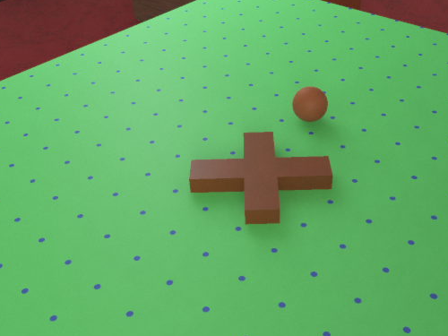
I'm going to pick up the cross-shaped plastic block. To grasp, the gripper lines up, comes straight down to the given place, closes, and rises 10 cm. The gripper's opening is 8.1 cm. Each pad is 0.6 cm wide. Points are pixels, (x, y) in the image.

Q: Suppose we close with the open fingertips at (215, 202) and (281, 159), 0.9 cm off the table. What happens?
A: It's held firmly, and lifts cleanly.
